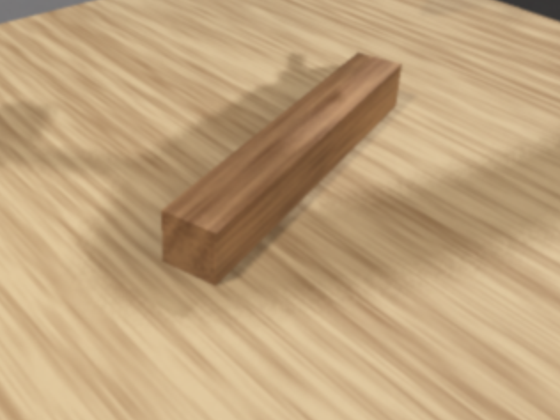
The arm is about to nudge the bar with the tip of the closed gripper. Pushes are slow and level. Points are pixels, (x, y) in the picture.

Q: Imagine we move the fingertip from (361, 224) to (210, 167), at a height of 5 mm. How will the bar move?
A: It slides, and turns clockwise by about 35° (seen from above).
